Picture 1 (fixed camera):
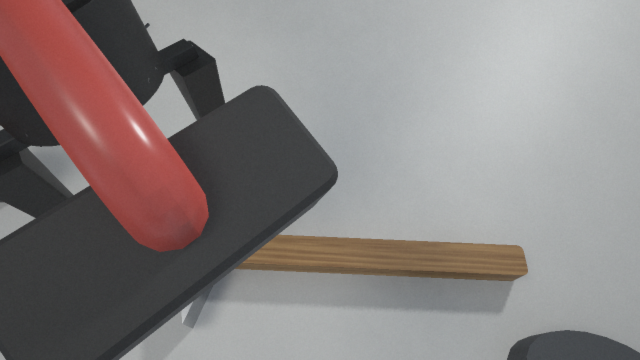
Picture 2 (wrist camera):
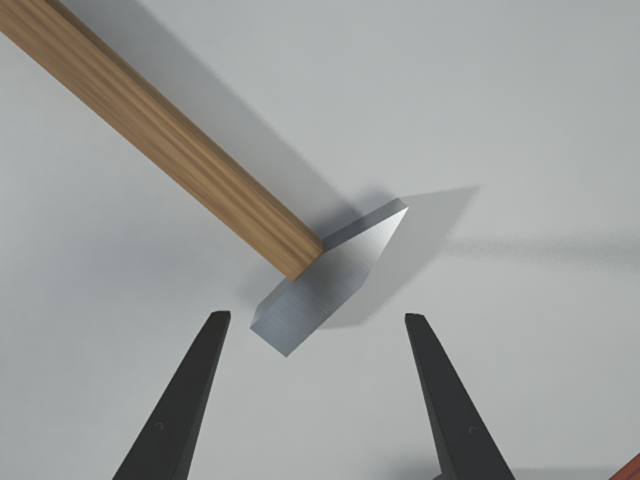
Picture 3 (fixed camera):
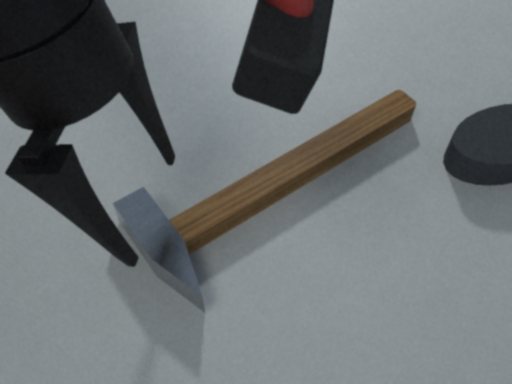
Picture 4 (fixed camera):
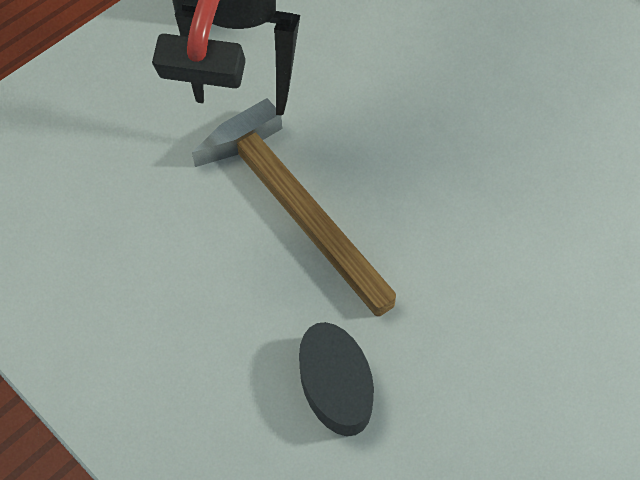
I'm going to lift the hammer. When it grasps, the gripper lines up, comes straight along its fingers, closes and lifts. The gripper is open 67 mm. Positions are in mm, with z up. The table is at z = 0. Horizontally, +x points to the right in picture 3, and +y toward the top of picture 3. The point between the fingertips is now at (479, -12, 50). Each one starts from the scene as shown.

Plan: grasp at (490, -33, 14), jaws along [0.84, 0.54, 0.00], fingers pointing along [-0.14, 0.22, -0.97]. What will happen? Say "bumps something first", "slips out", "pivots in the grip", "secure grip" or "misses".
secure grip

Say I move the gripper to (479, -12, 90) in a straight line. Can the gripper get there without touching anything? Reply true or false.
true

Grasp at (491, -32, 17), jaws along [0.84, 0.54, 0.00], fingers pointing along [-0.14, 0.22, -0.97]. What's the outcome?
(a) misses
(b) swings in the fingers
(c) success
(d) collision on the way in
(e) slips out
c

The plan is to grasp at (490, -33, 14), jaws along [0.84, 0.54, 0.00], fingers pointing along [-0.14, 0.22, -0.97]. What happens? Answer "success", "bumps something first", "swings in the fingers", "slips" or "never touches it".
success

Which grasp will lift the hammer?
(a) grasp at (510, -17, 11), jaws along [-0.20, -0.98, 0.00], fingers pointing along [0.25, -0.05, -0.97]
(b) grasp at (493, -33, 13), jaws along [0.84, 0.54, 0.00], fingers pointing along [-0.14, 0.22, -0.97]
(b)

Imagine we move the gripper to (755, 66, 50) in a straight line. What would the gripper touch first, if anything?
Nothing
